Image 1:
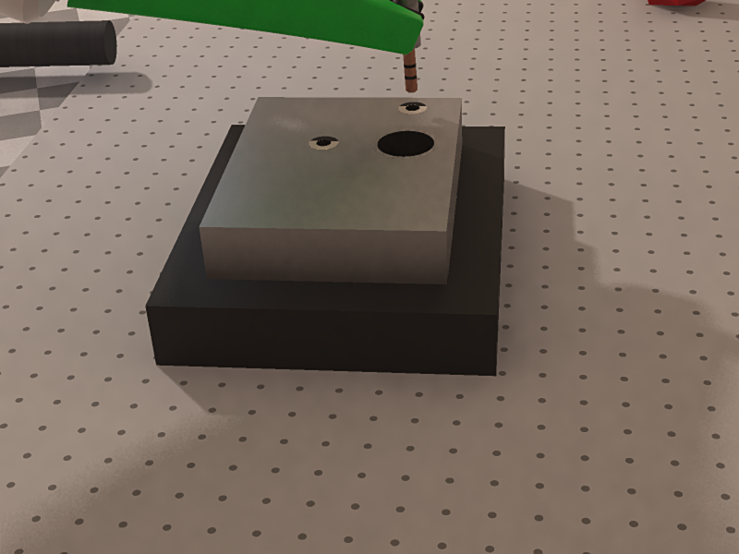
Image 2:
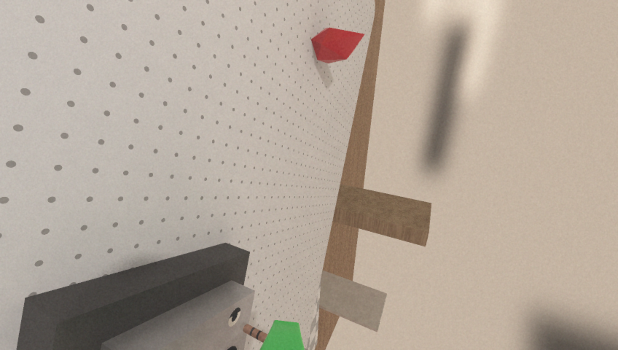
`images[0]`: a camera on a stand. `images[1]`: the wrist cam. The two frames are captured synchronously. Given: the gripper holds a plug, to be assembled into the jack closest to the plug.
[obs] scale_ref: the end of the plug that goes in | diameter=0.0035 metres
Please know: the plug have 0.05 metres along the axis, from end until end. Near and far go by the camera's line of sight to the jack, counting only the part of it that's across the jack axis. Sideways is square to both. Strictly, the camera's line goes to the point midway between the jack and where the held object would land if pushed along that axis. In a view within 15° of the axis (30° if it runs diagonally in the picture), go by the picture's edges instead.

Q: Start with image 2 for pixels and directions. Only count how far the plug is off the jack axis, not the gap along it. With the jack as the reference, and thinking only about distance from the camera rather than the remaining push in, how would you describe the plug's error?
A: Further from the camera than the target

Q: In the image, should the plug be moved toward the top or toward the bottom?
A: Top

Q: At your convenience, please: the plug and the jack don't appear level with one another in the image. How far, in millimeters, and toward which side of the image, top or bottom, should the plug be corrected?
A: Toward the top, 1.8 mm
